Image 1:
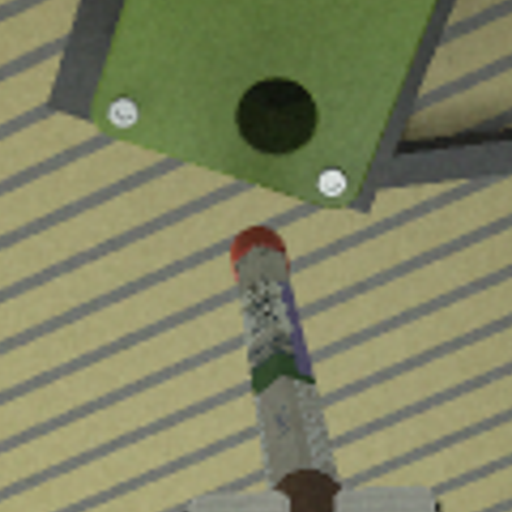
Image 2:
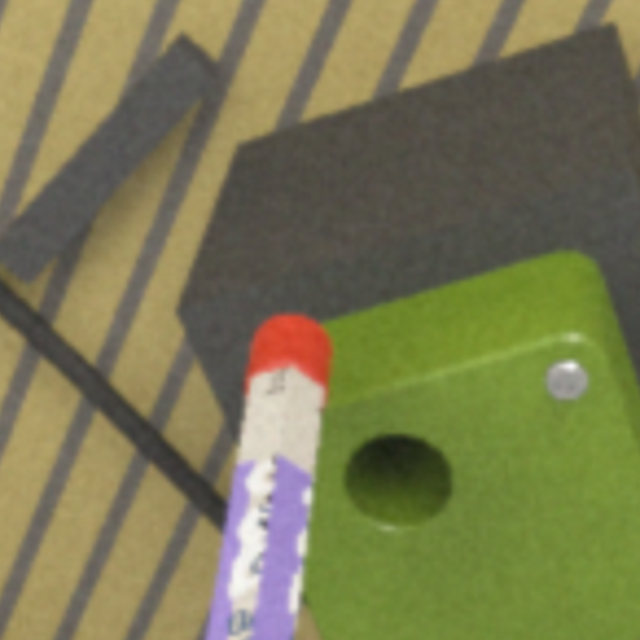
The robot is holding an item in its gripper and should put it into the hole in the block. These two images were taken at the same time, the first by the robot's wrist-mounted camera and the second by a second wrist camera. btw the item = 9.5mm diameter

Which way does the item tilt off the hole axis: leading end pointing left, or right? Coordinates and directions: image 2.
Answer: left
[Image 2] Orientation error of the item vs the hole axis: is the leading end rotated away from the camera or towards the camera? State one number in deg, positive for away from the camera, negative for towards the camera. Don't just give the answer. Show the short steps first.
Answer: Leading end at x=293, y=344
50 mm back along its center line: x=252, y=623
If it were straight, that would be at x=238, y=569
The difference has a component of 53.4 px away from the camera
At about 8.42 px/mm, that's 53.4 / 8.42 = 6.3 mm
Its back end leans asin(6.3 / 50) = 7° that way, so its leading end points towards the camera
Answer: -7
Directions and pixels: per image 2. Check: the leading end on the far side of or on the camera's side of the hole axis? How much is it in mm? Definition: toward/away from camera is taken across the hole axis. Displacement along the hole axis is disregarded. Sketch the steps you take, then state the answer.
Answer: Image 2: leading end at x=293, y=344, hole at x=398, y=483
Image 1: leading end at x=257, y=250, hole at x=277, y=117
Let g be the gap along the axis, d the offset away from image 2's camera, and s the offset to the right in image 2
s ≈ -15.5 mm
In image 2 it looks -14.8 mm out along the axis: 0.5 g + 0.86 d + 0.05 s = -14.8
In image 1 it looks 23.0 mm out along the axis: 0.33 g - 0.61 d - 0.72 s = 23.0
Solving: g = 2.8 mm, d = -17.9 mm
Answer: 17.9 mm to the camera's side
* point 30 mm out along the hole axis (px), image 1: x=277, y=182
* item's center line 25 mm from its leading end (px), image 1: x=267, y=298
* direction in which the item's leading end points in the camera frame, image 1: [-0.09, -0.27, 0.96]
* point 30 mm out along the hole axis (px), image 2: x=382, y=615
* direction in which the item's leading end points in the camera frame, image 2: [0.00, -0.65, 0.76]
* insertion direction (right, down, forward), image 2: [0.02, -0.54, 0.84]
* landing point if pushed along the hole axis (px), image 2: x=295, y=334
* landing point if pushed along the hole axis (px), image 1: x=257, y=244
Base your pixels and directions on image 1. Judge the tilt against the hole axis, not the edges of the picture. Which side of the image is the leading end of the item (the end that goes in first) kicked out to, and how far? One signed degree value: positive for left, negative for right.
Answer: 4°
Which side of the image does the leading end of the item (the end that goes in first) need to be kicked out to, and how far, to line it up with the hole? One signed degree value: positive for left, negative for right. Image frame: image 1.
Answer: -4°
